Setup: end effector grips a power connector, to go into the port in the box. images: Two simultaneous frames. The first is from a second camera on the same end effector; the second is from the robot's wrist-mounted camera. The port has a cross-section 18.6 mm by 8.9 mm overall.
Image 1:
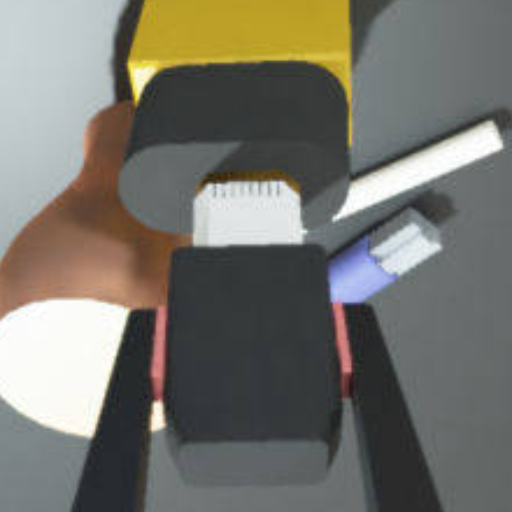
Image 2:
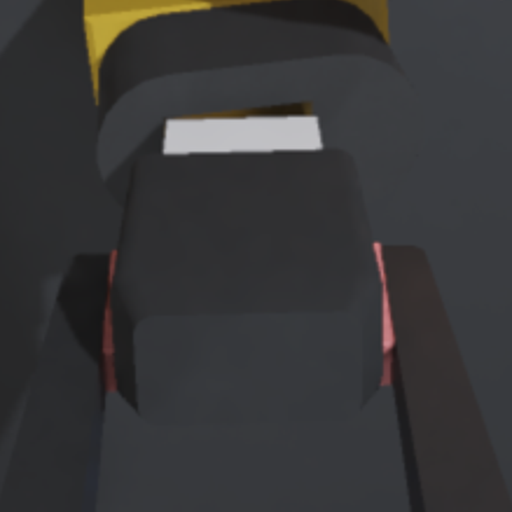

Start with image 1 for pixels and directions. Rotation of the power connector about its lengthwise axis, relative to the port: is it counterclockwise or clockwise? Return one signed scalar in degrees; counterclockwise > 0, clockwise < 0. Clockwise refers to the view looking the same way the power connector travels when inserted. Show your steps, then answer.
Across its tip, its midline runs from (195,201) to (298,198)
Matched to the port, that would run from (195,204) to (298,196)
So it's rolled about 4° clockwise
Final answer: -4

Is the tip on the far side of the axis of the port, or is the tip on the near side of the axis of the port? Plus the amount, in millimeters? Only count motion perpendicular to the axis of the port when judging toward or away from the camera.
0.0 mm

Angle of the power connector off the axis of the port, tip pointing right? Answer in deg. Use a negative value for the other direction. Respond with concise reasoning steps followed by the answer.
Tip at (246,200)
50 mm back along its center line: (253,440)
If it were straight, that would be at (223,433)
The difference has a component of 30.0 px right
At about 7.2 px/mm, that's 30.0 / 7.2 = 4.2 mm
Its tail end leans asin(4.2 / 50) = 5° that way, so its tip points left
Final answer: -5

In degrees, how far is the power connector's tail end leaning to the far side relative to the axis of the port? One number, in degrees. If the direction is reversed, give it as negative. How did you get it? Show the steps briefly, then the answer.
Tip at (246,200)
50 mm back along its center line: (253,440)
If it were straight, that would be at (223,433)
The difference has a component of 5.4 px to the far side
At about 4.28 px/mm, that's 5.4 / 4.28 = 1.3 mm
Its tail end leans asin(1.3 / 50) = 1° that way, so its tip points to the near side
Final answer: 1
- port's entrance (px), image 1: (247,190)
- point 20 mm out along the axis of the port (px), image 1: (240,269)
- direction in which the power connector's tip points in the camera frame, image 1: [-0.01, -0.71, 0.70]
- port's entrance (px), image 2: (240,142)
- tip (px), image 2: (242,150)
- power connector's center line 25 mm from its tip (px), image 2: (244,234)
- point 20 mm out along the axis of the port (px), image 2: (256,210)
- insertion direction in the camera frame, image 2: [-0.08, -0.40, 0.91]
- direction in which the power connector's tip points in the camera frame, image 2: [0.00, -0.38, 0.93]
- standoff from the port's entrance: 2.6 mm
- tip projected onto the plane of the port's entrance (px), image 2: (240,142)
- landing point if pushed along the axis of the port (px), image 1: (247,190)
